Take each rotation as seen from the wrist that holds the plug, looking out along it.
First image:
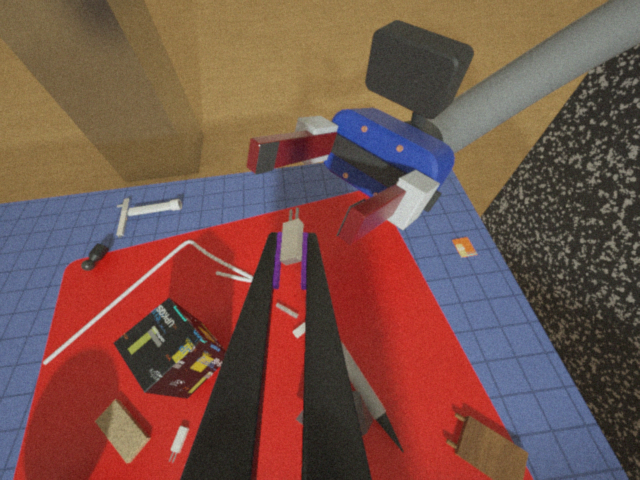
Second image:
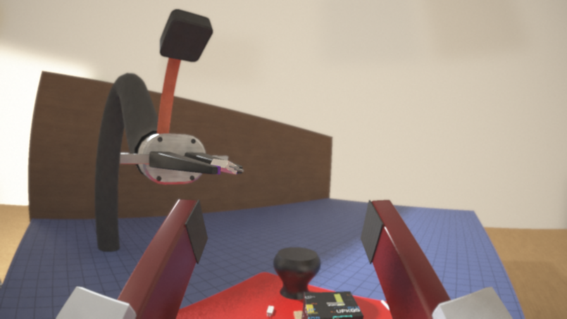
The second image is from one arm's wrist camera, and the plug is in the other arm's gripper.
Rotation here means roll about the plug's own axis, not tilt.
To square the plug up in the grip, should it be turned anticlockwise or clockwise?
Clockwise

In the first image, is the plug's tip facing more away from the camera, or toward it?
Away

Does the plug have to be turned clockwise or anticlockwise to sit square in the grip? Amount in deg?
Clockwise, 27°
